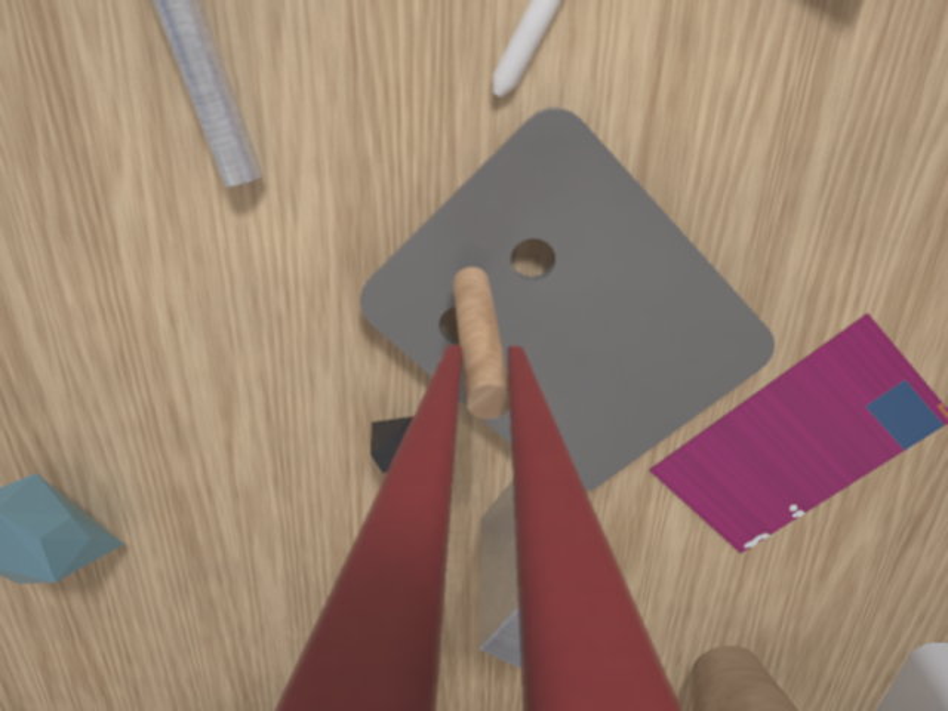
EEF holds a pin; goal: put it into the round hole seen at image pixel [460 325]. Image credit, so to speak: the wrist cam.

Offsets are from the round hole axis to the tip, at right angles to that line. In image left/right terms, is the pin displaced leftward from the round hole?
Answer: No
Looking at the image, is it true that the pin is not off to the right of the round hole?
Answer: No
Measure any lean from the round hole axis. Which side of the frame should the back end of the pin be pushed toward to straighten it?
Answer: Left
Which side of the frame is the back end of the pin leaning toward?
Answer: Right
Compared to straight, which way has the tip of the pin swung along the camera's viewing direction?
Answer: Toward the camera
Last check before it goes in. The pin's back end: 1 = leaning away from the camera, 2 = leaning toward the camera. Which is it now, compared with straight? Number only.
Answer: 1
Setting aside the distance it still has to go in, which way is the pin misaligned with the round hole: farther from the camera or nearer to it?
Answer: Nearer
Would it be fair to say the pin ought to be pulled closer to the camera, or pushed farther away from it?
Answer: pushed
